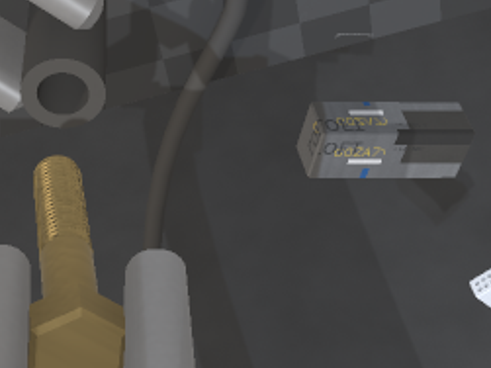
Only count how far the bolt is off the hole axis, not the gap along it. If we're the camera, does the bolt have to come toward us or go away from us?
away from us
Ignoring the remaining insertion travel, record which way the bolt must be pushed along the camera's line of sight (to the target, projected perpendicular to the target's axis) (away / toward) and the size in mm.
Away, 3.5 mm
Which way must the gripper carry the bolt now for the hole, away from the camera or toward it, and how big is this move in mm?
Away from the camera, 3.5 mm.
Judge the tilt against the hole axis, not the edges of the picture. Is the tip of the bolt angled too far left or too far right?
Too far left
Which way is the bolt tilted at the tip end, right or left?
Left
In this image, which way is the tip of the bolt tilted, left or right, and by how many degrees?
Left, 5 degrees
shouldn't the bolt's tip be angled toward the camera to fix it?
yes
